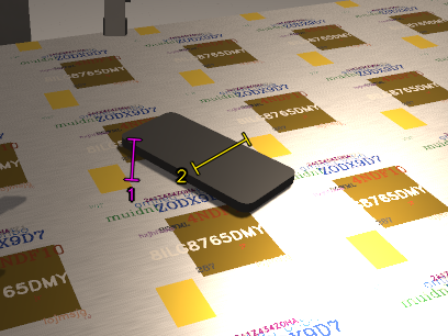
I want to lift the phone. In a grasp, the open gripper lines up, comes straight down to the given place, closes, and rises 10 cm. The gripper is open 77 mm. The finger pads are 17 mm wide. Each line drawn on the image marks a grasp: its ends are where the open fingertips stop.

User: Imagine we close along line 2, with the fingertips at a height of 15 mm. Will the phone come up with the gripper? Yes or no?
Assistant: No
